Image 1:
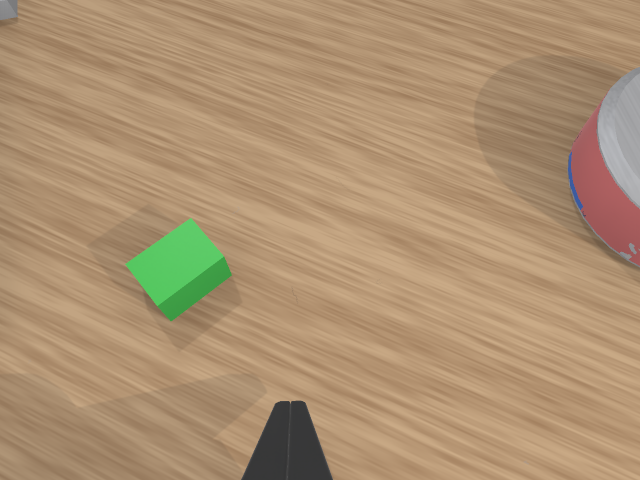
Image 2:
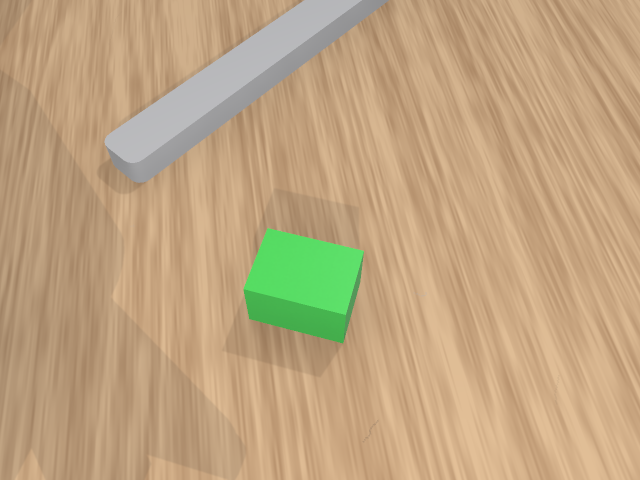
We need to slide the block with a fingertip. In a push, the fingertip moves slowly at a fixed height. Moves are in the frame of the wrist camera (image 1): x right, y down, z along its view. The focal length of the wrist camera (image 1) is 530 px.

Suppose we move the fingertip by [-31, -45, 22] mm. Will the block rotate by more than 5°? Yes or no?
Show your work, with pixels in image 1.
The push goes from [290, 405] to [208, 262].
In image 1, it goes mostly up.
The center of mass is at [180, 269].
The push's line passes right of the center of mass.
Pushing up, right of the center of mass, turns it counterclockwise.
Answer: Yes
